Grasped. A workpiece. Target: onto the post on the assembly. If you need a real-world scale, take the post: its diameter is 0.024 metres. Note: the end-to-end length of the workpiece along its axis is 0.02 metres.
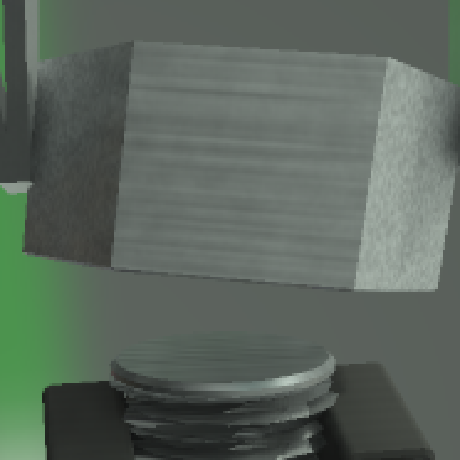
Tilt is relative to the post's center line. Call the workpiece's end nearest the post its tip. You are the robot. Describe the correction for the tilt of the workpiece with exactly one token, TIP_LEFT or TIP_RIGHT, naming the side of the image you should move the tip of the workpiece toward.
TIP_RIGHT

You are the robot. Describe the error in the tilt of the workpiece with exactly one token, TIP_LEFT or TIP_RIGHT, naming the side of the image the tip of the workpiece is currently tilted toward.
TIP_LEFT

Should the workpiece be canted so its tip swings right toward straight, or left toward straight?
Right

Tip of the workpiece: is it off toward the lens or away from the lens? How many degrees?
Toward the lens, 8°

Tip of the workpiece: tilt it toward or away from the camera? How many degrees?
Away, 8°

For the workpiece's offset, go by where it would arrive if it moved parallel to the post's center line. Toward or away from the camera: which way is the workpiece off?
Away from the camera
